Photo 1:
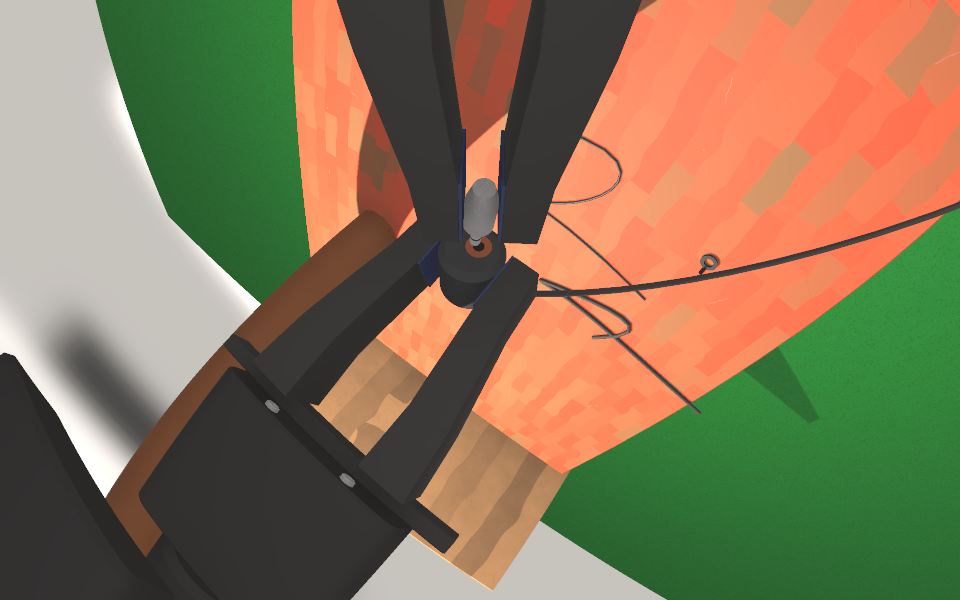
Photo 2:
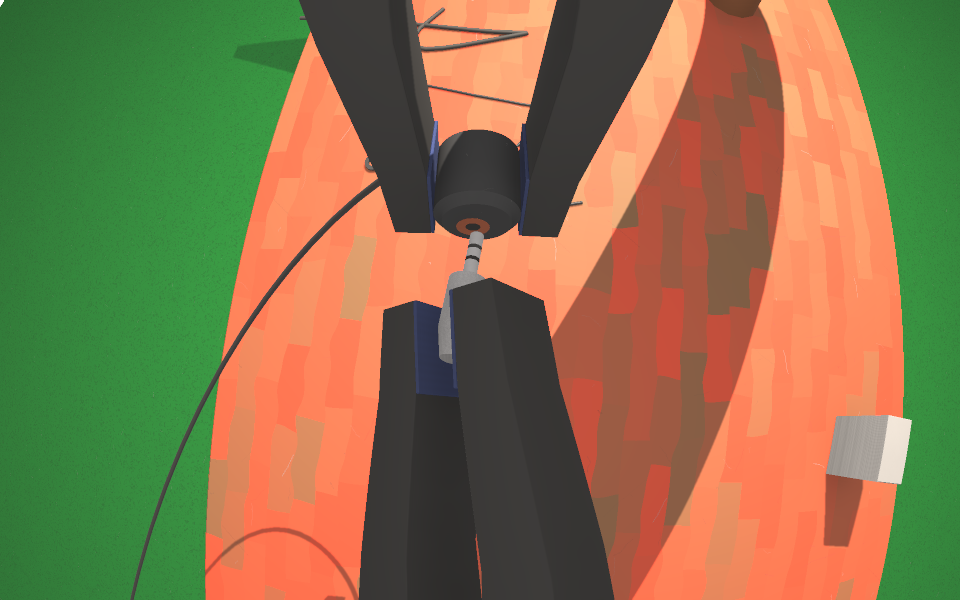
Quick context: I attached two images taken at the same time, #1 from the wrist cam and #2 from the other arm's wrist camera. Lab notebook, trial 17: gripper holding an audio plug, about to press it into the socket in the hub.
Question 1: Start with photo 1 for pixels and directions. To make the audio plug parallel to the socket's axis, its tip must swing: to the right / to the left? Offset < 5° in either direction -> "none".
none

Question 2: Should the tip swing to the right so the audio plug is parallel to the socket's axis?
Yes

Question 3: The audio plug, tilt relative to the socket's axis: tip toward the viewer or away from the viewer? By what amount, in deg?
Away, 10°

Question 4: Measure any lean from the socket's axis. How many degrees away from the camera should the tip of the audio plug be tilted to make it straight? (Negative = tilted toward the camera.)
-10°

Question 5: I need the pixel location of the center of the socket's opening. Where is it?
(478, 246)

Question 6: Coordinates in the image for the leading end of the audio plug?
(474, 241)

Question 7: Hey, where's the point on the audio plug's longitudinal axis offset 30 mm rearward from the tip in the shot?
(483, 195)

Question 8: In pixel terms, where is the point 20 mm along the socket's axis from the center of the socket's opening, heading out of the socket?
(481, 208)

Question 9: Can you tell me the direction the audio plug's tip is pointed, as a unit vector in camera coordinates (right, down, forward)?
[-0.08, 0.28, 0.96]

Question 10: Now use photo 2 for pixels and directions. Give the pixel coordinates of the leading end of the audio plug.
(477, 234)

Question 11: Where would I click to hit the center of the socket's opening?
(472, 226)

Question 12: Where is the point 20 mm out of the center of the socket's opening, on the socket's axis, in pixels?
(470, 299)

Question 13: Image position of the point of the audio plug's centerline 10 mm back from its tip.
(471, 267)

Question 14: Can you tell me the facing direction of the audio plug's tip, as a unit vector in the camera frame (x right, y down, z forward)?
[0.16, -0.87, 0.46]

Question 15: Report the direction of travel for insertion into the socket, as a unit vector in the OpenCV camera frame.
[0.03, -0.93, 0.36]

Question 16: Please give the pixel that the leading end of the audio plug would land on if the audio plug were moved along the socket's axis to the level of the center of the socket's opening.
(477, 225)

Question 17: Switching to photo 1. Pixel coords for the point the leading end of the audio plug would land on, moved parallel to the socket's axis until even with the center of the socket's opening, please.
(474, 245)

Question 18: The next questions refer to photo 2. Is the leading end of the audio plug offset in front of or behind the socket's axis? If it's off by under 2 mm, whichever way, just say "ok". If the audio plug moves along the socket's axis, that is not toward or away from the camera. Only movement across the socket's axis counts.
ok

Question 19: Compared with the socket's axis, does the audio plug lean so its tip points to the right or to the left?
Right

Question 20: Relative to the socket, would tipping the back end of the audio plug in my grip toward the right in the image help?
Yes
